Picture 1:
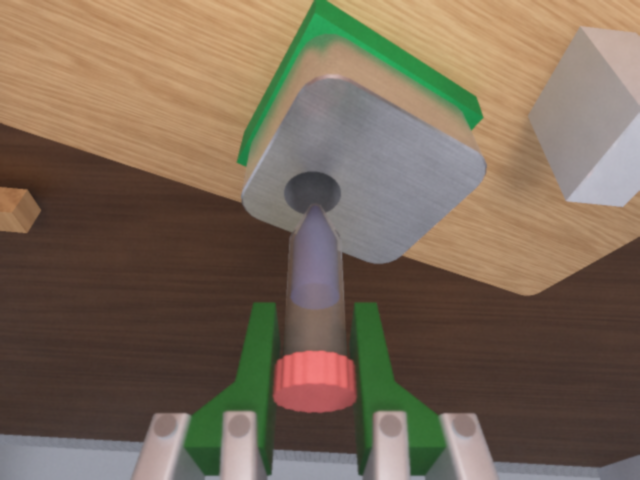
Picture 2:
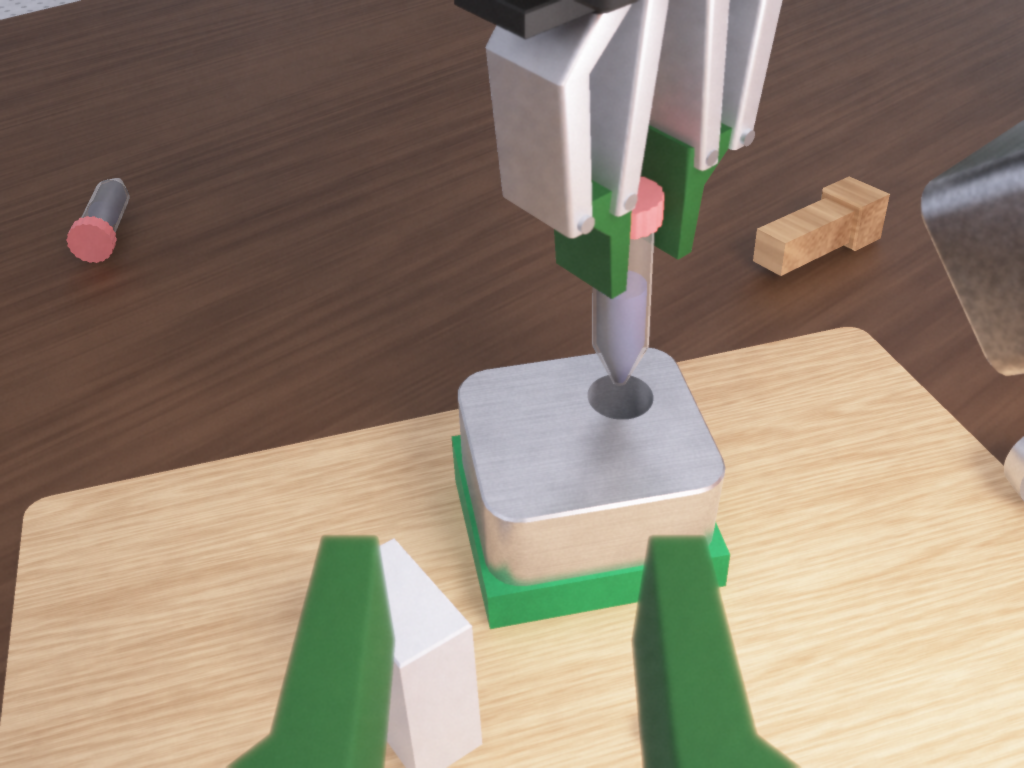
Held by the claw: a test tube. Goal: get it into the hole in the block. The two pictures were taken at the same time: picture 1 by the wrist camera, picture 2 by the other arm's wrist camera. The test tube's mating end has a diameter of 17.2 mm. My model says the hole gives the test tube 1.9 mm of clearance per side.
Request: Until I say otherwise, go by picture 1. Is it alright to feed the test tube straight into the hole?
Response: No. Tilt the test tube's tail end 3° nearer to the camera, pivoting on its tip. Then slide it straight in.
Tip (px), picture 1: (315, 207)
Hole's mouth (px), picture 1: (312, 194)
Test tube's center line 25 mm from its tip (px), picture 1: (315, 263)
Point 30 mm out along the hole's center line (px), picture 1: (312, 255)
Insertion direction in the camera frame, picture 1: [0.00, -0.73, 0.68]
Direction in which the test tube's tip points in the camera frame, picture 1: [0.00, -0.77, 0.64]
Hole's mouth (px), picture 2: (620, 396)
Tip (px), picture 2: (619, 381)
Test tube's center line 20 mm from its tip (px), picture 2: (620, 331)
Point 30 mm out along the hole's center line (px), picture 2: (626, 324)
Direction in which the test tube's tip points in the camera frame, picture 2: [0.05, 0.76, 0.65]
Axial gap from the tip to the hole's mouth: 7 mm
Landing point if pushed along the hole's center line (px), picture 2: (618, 397)
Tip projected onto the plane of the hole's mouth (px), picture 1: (315, 194)
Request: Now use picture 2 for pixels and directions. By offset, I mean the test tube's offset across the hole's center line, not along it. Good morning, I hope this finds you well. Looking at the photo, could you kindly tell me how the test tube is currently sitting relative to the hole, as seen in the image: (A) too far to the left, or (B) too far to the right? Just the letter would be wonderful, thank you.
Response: A
